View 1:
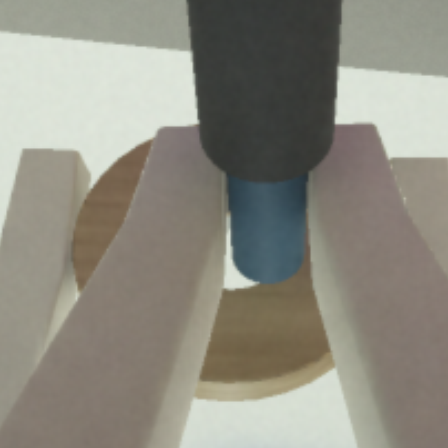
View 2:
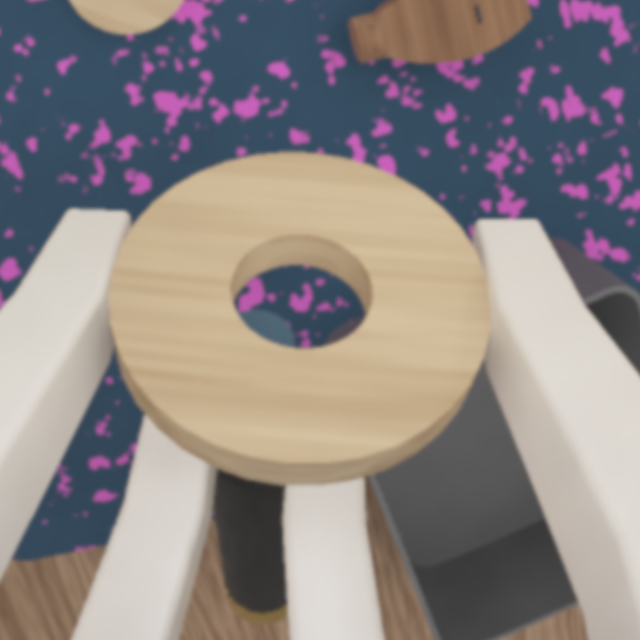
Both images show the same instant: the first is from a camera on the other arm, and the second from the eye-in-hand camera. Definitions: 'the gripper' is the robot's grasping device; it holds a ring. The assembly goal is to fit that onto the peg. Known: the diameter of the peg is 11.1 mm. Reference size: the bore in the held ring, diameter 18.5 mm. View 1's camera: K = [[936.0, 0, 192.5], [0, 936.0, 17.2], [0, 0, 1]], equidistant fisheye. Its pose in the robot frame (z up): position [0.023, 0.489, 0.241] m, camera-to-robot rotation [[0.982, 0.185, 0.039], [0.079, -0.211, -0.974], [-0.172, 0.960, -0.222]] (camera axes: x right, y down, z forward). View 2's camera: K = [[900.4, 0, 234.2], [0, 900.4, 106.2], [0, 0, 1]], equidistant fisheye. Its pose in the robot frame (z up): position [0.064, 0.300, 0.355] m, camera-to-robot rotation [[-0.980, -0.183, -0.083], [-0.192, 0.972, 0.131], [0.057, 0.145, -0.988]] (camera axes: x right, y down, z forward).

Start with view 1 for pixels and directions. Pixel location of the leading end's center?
x=231, y=238

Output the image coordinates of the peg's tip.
x=268, y=253

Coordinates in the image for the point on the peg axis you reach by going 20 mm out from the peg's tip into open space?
x=268, y=316

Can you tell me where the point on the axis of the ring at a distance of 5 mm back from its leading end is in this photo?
x=230, y=256

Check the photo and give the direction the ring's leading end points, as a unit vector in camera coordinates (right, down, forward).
[-0.02, -0.74, -0.67]

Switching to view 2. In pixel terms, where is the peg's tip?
x=253, y=343

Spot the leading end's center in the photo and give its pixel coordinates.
x=298, y=318

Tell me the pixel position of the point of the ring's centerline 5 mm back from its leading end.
x=301, y=296

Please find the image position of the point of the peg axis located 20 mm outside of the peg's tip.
x=249, y=250

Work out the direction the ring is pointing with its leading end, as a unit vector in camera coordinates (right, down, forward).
[-0.01, 0.74, 0.67]

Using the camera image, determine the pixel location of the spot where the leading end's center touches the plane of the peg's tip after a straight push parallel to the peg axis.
x=298, y=323

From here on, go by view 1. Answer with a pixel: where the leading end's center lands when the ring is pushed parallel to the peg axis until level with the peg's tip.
x=230, y=234

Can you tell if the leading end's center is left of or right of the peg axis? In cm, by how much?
left, 0.6 cm

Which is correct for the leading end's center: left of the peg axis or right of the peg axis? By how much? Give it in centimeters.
left, 0.6 cm

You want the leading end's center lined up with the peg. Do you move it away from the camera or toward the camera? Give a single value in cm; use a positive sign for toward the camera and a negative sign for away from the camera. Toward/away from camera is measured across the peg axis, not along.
+0.4

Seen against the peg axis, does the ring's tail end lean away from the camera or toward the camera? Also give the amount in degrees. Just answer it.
0 deg

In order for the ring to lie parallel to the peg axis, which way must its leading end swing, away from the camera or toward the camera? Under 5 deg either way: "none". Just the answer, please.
none
